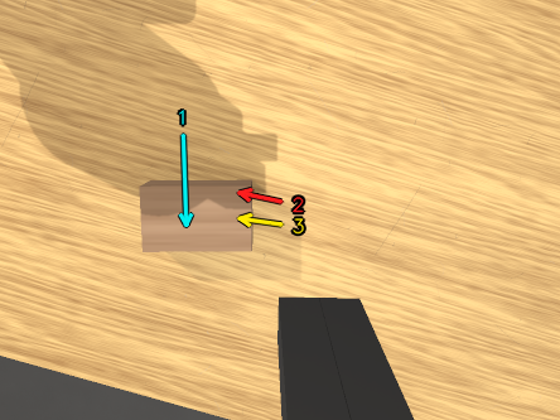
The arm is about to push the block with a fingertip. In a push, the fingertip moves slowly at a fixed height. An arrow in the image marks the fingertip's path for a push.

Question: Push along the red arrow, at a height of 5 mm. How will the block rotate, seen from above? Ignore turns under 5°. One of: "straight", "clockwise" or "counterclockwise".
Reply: counterclockwise
